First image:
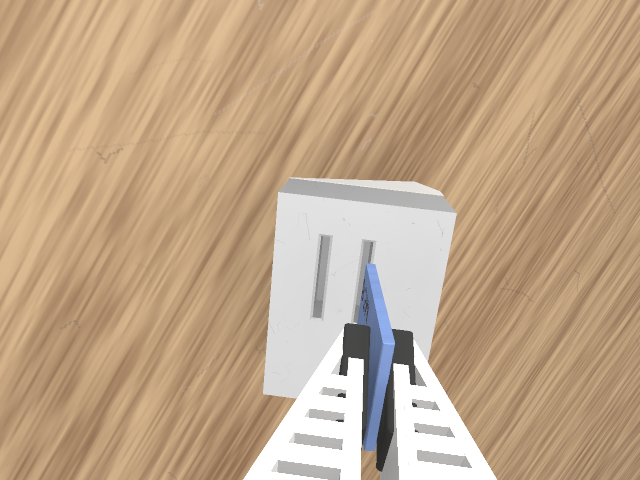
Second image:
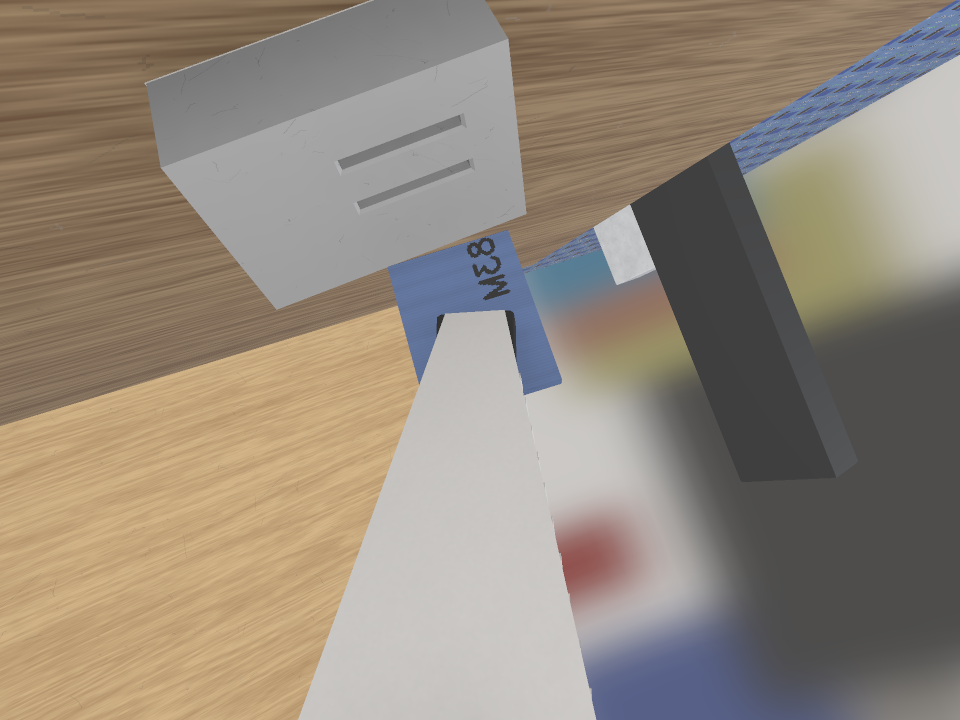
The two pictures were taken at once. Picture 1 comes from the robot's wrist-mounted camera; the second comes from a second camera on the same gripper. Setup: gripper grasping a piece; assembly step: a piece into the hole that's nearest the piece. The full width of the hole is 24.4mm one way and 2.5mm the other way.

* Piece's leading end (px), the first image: [363, 308]
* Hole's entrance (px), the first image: [363, 284]
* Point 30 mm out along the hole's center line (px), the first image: [363, 336]
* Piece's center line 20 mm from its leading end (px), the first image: [372, 359]
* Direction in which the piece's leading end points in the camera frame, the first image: [0.00, -0.38, 0.92]
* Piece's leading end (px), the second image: [448, 250]
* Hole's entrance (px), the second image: [415, 186]
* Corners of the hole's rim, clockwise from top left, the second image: [357, 204], [470, 161], [471, 170], [361, 212]
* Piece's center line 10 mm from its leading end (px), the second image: [462, 294]
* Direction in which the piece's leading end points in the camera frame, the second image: [-0.28, -0.89, 0.37]
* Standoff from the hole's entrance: 17.9 mm
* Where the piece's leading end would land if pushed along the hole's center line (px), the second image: [420, 184]
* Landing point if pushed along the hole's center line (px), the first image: [363, 280]
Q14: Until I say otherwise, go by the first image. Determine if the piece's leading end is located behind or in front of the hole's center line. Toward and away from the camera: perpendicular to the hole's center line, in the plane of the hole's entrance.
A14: In front
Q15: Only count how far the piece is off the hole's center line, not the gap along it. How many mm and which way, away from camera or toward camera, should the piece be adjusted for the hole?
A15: 1.1 mm away from the camera.
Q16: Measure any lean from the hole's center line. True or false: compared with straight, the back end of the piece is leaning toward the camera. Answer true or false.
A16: false
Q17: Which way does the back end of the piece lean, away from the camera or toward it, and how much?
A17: Away from the camera, 5 degrees.
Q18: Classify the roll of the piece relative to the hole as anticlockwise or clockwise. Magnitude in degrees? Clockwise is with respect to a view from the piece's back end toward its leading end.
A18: 0°
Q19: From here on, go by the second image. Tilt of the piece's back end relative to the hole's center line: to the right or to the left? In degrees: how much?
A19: 5° left
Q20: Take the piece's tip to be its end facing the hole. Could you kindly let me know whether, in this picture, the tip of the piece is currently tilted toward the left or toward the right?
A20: The tip is tilted toward the right.
